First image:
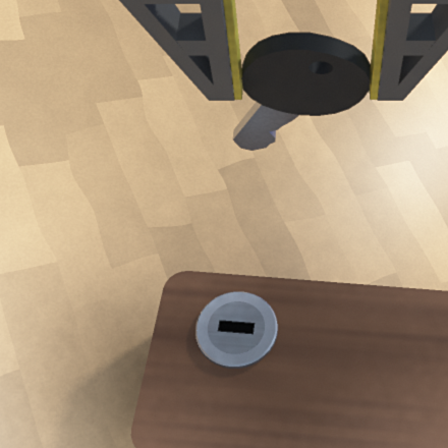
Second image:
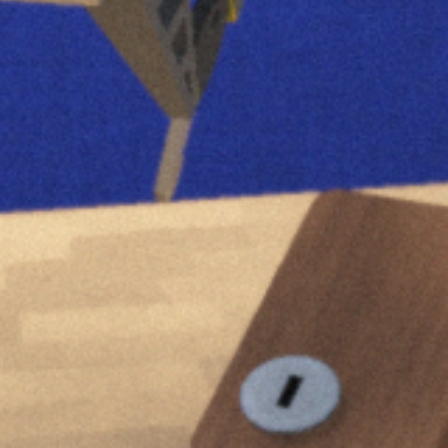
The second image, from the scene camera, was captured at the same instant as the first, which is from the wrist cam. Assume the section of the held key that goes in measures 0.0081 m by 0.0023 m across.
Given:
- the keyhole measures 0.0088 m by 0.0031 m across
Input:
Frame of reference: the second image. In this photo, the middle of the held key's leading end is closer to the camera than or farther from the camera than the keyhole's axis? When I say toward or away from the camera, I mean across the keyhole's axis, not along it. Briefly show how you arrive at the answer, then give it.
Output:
The second image: tip at [162, 200], keyhole at [289, 391]
The first image: tip at [246, 144], keyhole at [236, 327]
Let g be the gap along the axis, d the offset away from the second image's camera, and s the offset to the right in the second image
s ≈ -17.2 mm
In the second image it looks 39.4 mm out along the axis: 0.68 g + 0.73 d + 0.02 s = 39.4
In the first image it looks 9.1 mm across the axis (right is positive): 0.98 d + 0.2 s = 9.1
Solving: g = 44.7 mm, d = 12.8 mm
Answer: Farther

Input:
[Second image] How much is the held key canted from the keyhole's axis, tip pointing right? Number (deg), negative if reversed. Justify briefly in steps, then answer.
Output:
Tip at [162, 200]
30 mm back along its center line: [198, 53]
If it were straight, that would be at [136, 77]
The difference has a component of 64.0 px right
At about 5.5 px/mm, that's 64.0 / 5.5 = 11.6 mm
Its tail end leans asin(11.6 / 30) = 23° that way, so its tip points left
Answer: -23

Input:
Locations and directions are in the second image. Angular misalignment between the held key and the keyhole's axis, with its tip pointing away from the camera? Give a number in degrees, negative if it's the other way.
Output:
-17
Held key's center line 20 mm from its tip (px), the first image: [282, 104]
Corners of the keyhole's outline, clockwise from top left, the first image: [219, 320], [255, 322], [253, 334], [217, 331]
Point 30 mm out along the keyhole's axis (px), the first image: [224, 265]
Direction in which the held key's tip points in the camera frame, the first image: [-0.40, 0.30, 0.87]
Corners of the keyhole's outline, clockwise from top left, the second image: [290, 374], [304, 377], [289, 409], [274, 406]
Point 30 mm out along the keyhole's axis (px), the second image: [271, 283]
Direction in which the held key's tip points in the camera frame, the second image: [-0.24, 0.90, 0.37]
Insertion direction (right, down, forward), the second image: [0.11, 0.74, 0.66]
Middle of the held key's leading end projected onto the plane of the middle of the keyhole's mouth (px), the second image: [197, 362]
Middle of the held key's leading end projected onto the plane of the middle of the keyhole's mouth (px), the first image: [258, 253]

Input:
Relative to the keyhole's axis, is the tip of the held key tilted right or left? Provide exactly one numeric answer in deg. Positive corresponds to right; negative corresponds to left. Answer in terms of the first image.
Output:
-21

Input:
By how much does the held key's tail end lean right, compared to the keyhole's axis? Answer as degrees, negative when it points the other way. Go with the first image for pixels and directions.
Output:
21
